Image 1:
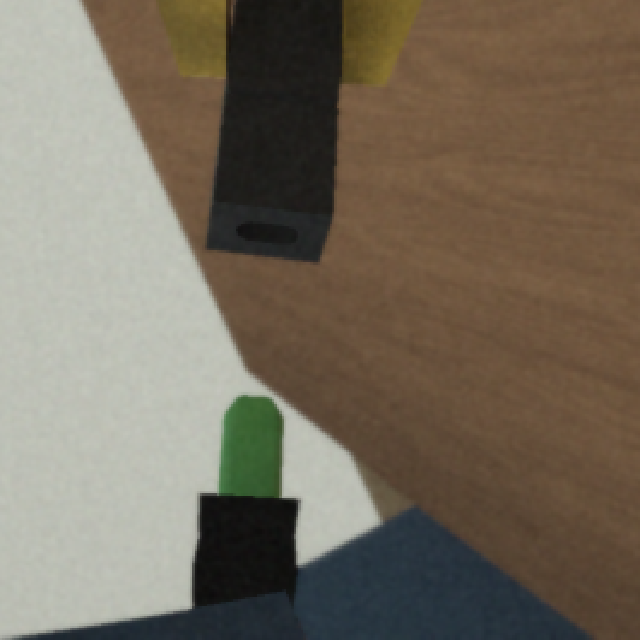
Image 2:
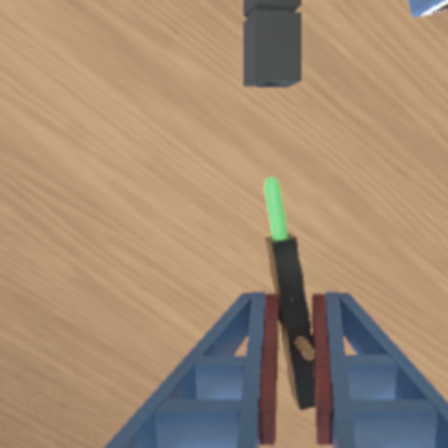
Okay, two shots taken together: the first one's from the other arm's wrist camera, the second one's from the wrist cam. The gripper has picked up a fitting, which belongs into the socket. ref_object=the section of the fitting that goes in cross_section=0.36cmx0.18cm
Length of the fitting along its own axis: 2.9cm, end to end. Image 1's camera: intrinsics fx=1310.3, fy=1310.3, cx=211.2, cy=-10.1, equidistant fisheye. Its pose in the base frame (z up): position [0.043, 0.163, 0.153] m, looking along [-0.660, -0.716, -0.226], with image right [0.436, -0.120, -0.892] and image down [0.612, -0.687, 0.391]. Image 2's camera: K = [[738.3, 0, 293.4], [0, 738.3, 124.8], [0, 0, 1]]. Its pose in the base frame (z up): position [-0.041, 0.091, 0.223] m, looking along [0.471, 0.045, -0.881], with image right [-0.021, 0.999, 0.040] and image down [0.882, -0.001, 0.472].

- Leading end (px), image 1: (254, 401)
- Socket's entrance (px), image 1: (267, 233)
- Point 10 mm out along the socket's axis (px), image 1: (255, 370)
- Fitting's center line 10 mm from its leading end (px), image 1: (246, 545)
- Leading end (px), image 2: (270, 178)
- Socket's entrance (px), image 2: (271, 84)
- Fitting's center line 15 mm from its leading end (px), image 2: (289, 293)
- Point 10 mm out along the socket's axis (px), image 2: (271, 162)
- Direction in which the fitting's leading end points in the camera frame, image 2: [-0.16, -0.99, 0.00]
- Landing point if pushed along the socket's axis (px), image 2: (270, 84)
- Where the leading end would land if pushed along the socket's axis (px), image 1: (269, 234)
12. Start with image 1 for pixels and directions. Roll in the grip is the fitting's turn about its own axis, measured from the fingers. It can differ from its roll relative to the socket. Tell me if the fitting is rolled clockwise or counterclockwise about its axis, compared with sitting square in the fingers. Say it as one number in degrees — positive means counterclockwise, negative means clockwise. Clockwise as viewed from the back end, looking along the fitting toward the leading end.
-11
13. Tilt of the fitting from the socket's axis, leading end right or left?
Left
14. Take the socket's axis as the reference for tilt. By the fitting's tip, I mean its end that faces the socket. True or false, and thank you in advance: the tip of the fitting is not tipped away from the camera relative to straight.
False
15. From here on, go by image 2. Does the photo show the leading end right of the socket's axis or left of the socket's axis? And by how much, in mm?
0.2 mm left
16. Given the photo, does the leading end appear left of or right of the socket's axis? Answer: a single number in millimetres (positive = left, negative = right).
0.2
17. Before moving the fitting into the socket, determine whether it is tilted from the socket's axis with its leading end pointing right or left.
Left
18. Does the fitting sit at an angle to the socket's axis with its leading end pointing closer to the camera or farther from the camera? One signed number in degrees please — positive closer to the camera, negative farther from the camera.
3
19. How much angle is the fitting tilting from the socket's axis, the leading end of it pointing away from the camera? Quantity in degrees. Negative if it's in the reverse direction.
-3
